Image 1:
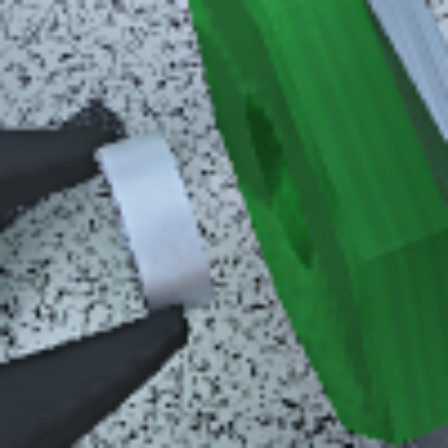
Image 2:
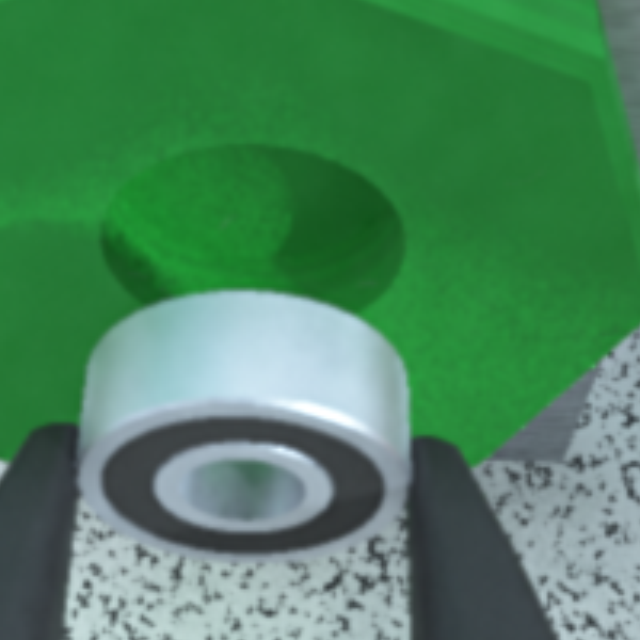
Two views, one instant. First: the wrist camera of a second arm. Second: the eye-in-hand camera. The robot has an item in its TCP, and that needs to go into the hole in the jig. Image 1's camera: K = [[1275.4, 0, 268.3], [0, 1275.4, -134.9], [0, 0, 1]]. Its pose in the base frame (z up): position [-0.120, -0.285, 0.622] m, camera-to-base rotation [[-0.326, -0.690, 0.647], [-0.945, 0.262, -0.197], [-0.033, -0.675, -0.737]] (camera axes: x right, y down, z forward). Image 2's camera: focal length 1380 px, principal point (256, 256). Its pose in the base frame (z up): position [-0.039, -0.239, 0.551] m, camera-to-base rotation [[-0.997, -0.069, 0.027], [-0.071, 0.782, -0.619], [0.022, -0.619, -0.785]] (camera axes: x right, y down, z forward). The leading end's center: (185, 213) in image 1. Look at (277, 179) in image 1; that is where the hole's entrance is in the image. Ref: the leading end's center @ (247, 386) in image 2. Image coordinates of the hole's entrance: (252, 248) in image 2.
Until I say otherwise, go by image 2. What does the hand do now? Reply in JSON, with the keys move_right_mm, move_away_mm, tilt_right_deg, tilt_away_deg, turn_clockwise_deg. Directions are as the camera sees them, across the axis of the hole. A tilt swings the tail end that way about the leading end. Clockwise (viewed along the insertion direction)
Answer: {"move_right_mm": 0.0, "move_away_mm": 0.0, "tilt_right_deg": 0, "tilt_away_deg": 0, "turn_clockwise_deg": 0}
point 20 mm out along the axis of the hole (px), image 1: (139, 230)
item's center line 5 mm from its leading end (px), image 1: (150, 226)
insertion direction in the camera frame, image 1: [0.93, -0.29, 0.22]
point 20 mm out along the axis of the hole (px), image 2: (243, 461)
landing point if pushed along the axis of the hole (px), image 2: (252, 248)
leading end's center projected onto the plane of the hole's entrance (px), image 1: (277, 179)
